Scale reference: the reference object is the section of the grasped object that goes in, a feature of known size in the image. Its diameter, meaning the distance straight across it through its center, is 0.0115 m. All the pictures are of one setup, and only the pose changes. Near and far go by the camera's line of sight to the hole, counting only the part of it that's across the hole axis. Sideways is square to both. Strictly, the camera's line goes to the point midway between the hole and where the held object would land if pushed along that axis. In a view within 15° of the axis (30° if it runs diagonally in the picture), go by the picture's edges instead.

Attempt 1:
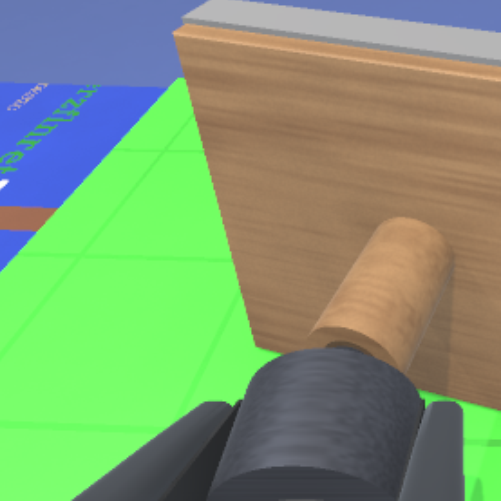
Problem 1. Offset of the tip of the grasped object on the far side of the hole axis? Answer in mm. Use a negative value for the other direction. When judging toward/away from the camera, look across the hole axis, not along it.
-2.1
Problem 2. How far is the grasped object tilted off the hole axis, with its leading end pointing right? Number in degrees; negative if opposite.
-14.4
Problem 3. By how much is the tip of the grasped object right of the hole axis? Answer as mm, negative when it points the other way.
-1.4

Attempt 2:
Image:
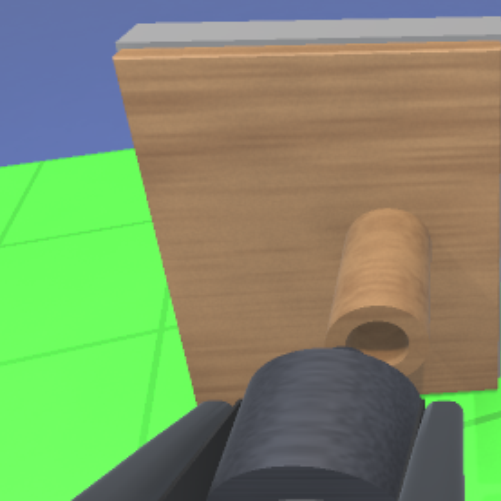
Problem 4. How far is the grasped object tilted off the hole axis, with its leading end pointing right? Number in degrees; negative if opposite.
3.9
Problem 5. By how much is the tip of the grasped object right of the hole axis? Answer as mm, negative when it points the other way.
-5.8

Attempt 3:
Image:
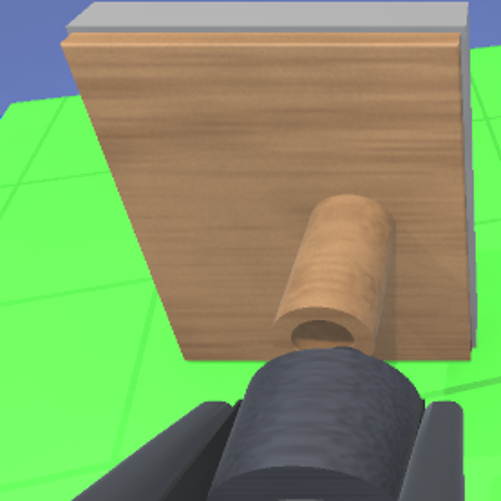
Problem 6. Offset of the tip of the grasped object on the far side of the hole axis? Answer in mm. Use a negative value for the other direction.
-2.4
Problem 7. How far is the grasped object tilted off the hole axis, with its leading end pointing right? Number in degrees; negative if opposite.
0.5
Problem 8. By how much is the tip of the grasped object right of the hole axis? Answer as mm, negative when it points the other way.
5.1

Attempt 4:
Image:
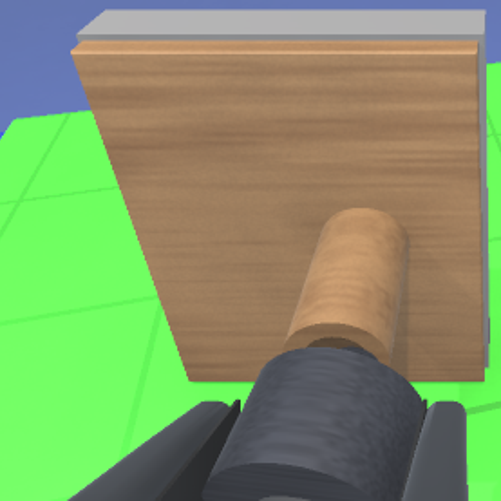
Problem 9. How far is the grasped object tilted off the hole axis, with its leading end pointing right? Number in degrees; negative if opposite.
6.5
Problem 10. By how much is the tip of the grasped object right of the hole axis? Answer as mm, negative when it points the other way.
3.9

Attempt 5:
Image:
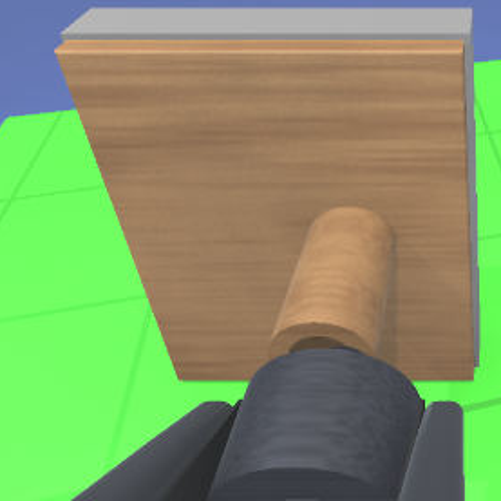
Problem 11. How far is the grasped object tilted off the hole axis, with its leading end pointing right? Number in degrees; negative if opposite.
-0.1
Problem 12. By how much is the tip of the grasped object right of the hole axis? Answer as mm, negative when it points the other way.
4.5

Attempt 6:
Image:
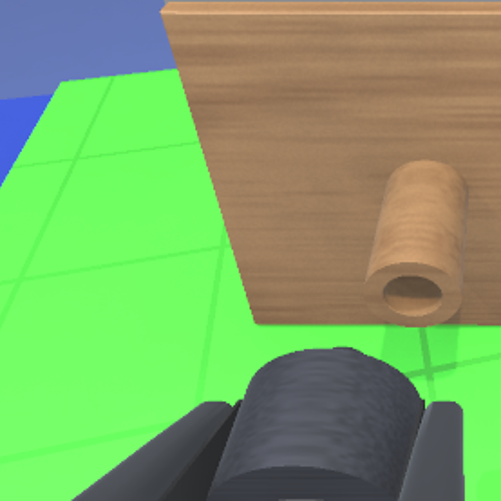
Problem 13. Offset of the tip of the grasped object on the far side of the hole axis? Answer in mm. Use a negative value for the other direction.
3.8
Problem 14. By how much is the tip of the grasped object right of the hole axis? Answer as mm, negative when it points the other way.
-10.8

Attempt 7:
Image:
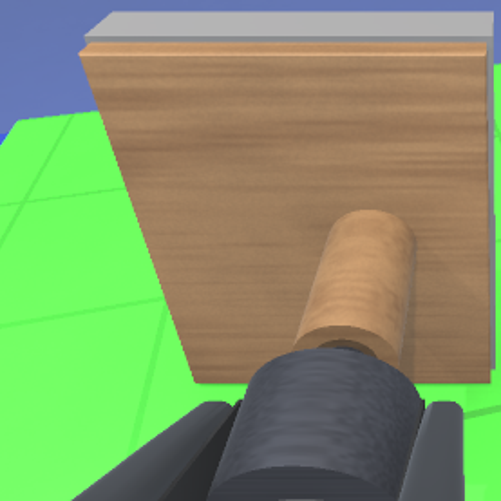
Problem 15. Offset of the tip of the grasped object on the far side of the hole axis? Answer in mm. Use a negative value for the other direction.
0.0
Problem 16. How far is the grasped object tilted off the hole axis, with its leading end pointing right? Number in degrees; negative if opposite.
0.0
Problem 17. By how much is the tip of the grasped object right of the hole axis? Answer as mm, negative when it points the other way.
0.0

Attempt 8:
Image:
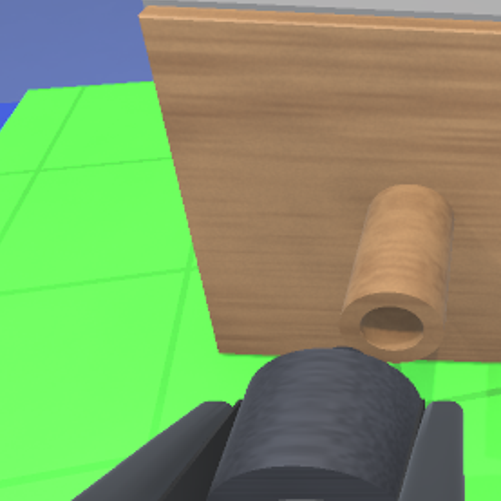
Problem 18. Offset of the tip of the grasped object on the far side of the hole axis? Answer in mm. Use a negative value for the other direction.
5.3
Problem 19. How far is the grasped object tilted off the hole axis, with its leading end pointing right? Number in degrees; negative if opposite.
0.0
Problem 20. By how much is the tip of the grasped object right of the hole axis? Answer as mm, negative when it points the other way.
-7.5
